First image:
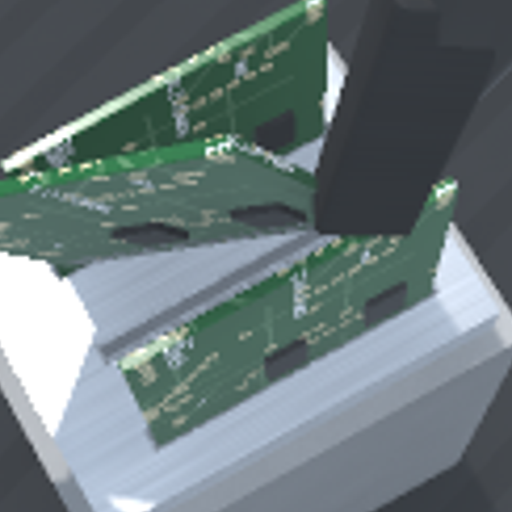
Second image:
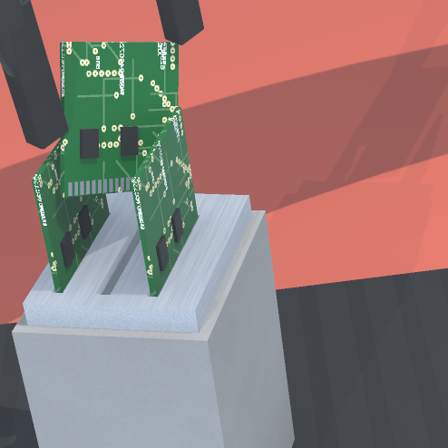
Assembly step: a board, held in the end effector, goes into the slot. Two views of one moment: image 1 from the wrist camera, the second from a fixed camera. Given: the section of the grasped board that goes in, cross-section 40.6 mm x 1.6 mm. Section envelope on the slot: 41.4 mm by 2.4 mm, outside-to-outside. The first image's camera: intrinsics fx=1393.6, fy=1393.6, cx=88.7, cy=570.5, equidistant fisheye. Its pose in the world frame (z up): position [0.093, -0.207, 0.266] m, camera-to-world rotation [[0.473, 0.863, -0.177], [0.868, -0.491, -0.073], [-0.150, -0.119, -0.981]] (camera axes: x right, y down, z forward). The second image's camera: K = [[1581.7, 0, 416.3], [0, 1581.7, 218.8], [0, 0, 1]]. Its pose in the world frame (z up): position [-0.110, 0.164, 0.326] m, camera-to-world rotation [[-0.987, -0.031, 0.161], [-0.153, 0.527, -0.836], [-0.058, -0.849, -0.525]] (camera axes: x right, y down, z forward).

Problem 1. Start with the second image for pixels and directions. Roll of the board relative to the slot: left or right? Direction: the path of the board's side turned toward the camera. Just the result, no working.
left
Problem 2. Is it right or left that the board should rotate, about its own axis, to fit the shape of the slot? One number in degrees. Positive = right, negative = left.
28.2
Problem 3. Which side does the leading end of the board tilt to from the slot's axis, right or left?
left
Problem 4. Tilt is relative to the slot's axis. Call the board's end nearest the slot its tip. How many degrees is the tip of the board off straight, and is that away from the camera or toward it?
22.5°, toward the camera
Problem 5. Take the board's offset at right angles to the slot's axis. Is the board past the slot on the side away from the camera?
Yes
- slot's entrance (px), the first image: [241, 276]
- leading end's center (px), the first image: [218, 237]
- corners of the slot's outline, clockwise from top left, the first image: [98, 346], [372, 194], [382, 208], [107, 361]
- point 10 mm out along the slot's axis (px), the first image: [237, 249]
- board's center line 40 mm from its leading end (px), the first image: [33, 182]
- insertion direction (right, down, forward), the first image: [0.15, 0.12, 0.98]
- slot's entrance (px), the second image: [128, 251]
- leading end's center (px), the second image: [121, 191]
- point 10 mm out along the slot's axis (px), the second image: [123, 220]
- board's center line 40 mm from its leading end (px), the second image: [121, 43]
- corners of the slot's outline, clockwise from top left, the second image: [146, 211], [154, 212], [109, 293], [100, 293]
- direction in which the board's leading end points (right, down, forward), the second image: [-0.03, 0.99, 0.13]
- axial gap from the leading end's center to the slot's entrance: 18 mm
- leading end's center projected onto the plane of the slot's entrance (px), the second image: [131, 246]
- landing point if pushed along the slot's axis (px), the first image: [226, 284]
